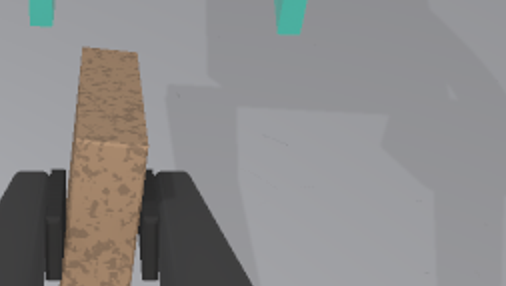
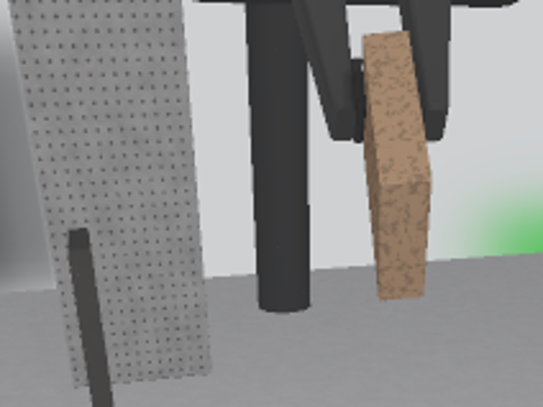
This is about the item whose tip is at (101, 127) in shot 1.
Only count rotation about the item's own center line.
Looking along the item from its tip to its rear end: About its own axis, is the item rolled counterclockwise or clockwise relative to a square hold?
Counterclockwise
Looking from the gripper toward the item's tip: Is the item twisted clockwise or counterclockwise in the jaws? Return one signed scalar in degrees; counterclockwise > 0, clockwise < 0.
-6
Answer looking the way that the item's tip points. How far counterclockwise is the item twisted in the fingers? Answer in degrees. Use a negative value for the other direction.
-6
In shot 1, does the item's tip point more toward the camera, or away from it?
Away
